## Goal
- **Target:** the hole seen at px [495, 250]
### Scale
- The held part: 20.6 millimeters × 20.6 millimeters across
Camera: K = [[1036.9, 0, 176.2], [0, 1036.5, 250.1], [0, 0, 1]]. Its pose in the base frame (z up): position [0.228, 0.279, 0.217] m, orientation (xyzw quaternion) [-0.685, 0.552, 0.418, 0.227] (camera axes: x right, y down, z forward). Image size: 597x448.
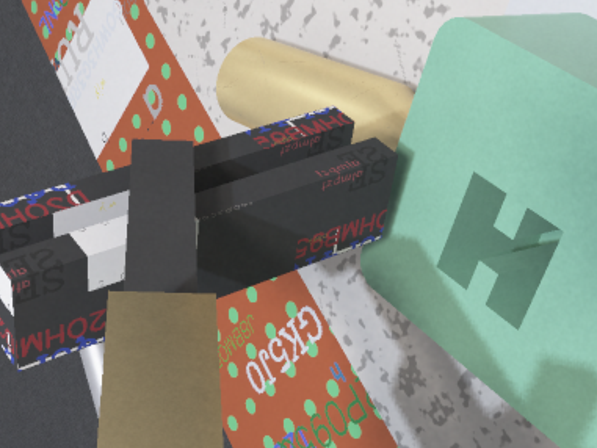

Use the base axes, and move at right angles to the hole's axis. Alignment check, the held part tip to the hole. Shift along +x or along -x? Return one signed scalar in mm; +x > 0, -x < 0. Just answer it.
-8.7
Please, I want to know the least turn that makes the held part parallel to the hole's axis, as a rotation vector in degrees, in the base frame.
[5, 10, 0]
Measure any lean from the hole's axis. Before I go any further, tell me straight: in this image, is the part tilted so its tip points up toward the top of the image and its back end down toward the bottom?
Yes
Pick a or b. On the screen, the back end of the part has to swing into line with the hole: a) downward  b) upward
b
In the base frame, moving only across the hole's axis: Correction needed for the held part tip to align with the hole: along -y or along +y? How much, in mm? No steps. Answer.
-y, 31.4 mm
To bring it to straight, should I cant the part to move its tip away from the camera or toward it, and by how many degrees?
Tip away from the camera, 8°
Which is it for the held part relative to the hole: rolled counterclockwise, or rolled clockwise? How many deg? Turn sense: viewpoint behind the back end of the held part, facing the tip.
Clockwise, 1°
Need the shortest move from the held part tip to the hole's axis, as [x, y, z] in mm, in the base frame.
[-8.7, -31.4, 0.0]
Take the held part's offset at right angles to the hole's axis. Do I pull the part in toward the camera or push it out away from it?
Pull it in toward the camera, 25.6 mm.
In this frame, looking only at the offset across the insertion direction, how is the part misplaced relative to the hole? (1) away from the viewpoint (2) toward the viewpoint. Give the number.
1
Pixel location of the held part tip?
(357, 171)
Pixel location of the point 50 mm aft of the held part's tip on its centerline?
(145, 241)
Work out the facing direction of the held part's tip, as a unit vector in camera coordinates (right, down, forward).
[0.86, -0.29, 0.42]
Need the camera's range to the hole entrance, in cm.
20.5 cm
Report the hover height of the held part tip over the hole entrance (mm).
6.9 mm
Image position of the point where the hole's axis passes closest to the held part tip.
(471, 256)
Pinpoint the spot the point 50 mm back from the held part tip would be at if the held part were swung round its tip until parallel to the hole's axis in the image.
(154, 202)
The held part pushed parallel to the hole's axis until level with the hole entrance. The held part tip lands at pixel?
(381, 168)
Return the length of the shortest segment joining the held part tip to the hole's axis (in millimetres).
32.6 mm
